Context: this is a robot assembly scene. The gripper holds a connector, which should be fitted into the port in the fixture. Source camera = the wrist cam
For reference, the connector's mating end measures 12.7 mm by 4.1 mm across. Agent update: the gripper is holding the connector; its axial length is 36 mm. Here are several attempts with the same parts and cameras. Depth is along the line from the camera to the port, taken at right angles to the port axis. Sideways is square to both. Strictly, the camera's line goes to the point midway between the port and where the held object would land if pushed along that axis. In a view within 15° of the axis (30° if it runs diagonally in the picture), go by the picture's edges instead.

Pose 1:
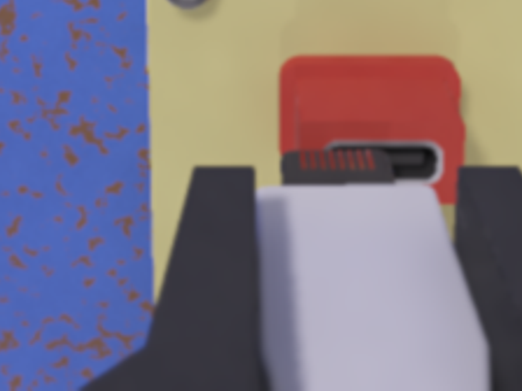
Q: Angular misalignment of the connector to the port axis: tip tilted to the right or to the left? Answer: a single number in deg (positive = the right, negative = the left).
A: 0

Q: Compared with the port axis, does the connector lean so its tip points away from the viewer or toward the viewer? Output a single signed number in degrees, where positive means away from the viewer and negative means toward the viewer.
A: -2

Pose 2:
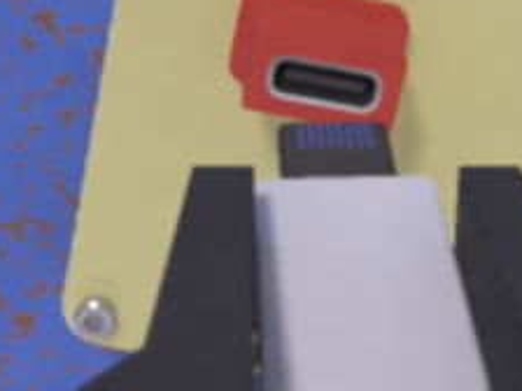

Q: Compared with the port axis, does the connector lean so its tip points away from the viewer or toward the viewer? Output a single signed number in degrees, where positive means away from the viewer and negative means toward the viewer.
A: -17

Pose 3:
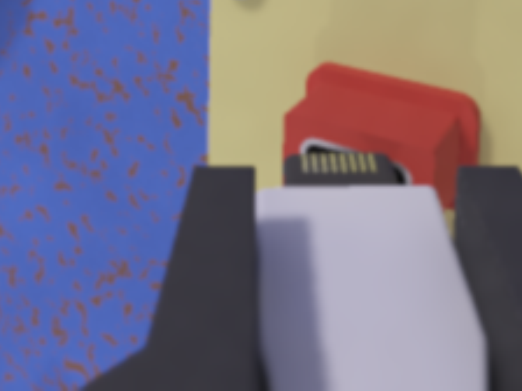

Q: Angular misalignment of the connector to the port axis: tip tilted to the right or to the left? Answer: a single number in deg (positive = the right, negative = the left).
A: -26

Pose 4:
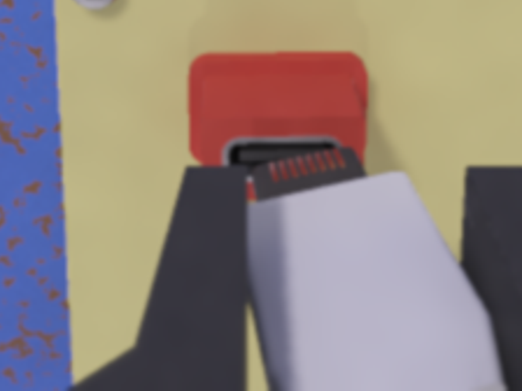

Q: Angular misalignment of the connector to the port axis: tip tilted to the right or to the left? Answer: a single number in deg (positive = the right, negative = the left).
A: -8

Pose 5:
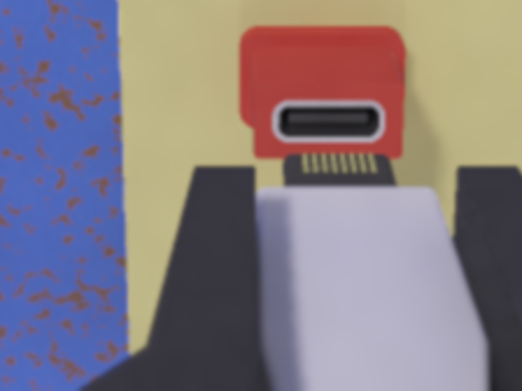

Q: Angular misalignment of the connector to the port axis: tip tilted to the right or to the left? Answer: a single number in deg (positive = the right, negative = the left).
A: 0

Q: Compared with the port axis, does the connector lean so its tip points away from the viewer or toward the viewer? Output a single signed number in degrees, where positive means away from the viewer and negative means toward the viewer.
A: 0

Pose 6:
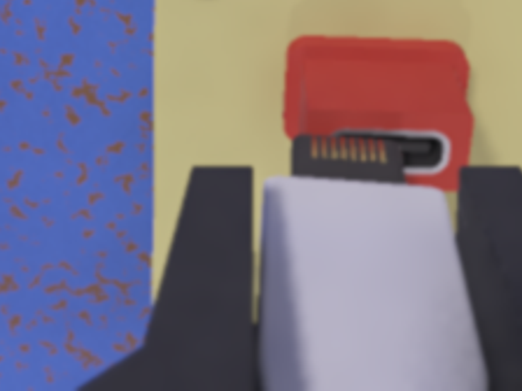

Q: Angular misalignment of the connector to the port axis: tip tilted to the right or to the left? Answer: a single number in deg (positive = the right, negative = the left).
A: 3

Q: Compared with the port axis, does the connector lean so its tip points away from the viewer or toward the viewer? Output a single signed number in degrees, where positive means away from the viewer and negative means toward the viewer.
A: -2

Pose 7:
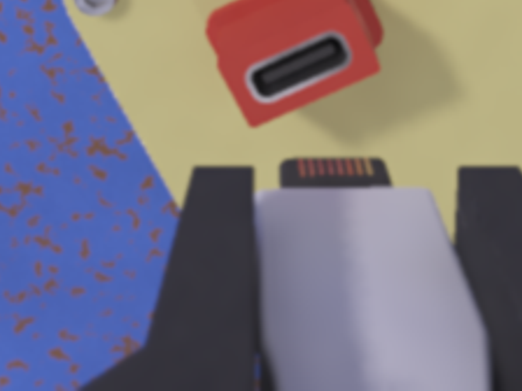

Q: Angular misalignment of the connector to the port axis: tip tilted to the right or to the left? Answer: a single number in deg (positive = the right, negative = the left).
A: -1

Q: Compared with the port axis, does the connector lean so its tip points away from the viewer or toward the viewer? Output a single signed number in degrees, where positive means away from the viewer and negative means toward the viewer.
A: 2

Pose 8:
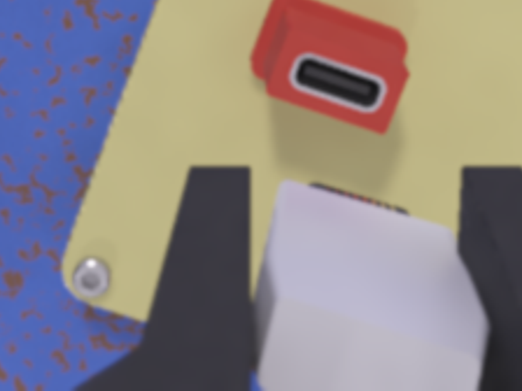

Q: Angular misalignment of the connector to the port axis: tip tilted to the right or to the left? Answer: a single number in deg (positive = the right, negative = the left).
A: 3

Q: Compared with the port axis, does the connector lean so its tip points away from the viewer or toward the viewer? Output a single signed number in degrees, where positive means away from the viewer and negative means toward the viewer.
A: 14
